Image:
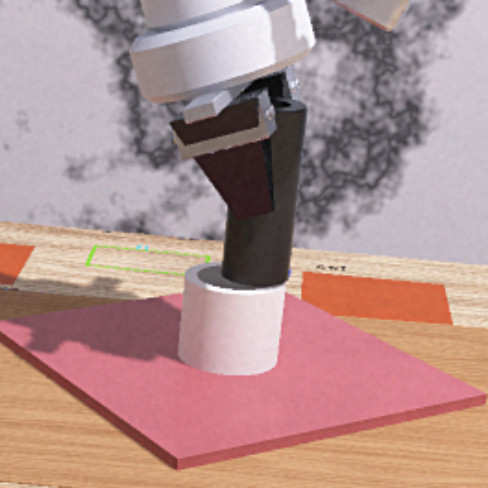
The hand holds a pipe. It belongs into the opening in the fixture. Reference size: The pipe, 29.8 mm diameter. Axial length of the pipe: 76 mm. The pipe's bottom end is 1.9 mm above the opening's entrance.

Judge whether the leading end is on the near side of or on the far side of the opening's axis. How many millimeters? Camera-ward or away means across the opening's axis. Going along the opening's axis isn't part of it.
Hard to tell from this view: somewhere between 10.0 mm to the near side and 1.0 mm to the far side. A closer look or another angle would help.
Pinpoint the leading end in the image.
(254, 275)
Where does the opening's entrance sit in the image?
(235, 277)
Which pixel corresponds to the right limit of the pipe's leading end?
(288, 278)
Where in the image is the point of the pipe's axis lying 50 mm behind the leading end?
(266, 164)
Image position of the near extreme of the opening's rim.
(233, 289)
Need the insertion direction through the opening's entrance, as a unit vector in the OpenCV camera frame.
[-0.04, 0.91, 0.42]
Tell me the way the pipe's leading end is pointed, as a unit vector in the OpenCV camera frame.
[-0.03, 0.91, 0.42]
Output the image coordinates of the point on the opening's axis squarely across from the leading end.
(235, 273)
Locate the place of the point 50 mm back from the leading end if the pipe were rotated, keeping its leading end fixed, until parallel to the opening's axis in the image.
(267, 164)
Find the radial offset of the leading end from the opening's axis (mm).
8.4 mm
